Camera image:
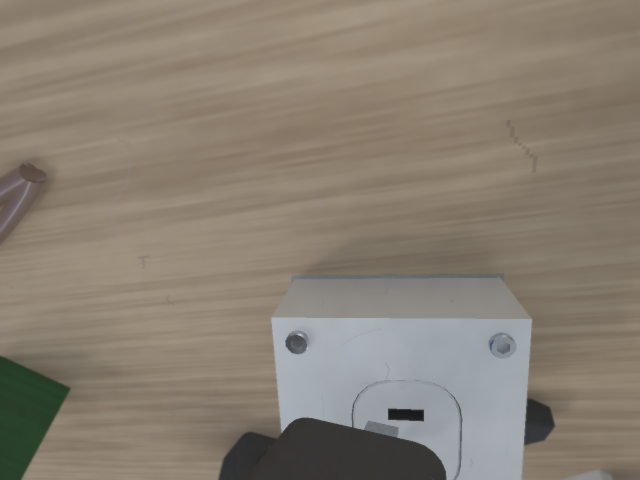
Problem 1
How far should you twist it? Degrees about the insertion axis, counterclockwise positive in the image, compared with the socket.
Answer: +2.8

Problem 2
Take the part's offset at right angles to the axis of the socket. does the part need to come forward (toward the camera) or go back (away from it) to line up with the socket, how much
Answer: back, 1.9 mm

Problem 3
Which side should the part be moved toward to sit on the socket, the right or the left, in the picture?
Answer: right

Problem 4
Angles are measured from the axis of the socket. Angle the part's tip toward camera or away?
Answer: toward

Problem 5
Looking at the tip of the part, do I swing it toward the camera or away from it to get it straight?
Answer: Toward

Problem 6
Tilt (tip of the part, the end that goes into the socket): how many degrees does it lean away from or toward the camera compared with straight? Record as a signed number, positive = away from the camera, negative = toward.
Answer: 6.0°

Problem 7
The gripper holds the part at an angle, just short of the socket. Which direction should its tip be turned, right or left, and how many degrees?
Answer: Left, 12.7 degrees

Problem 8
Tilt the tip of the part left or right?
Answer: Left

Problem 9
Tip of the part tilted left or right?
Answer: Right
